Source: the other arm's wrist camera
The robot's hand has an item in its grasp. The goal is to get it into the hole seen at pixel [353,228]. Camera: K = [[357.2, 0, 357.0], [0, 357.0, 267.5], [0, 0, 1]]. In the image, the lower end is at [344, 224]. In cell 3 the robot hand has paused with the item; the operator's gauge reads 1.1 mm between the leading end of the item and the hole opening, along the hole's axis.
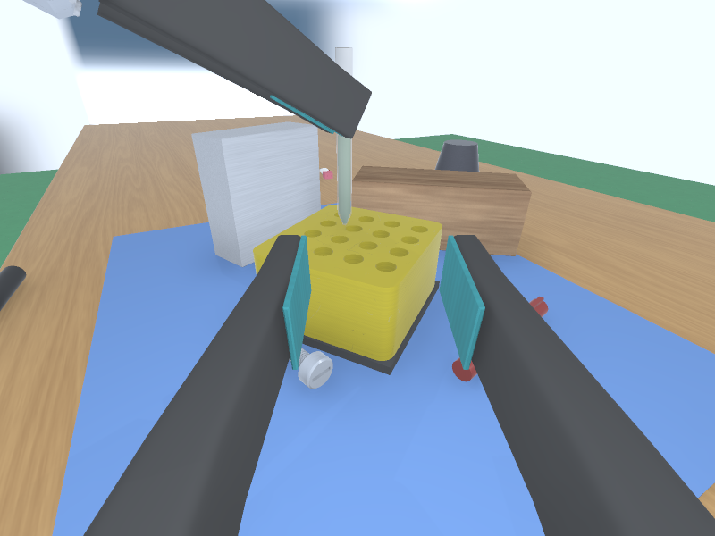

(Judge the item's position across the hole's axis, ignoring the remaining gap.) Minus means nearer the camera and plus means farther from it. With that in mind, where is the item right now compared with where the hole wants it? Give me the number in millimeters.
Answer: +3 mm
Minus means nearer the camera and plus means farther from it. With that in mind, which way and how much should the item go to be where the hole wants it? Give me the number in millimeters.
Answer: -3 mm
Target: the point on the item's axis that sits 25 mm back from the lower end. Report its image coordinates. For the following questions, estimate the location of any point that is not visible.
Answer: [344, 181]
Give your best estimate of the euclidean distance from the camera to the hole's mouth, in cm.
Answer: 20.4 cm
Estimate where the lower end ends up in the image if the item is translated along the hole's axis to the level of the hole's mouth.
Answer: [344, 226]
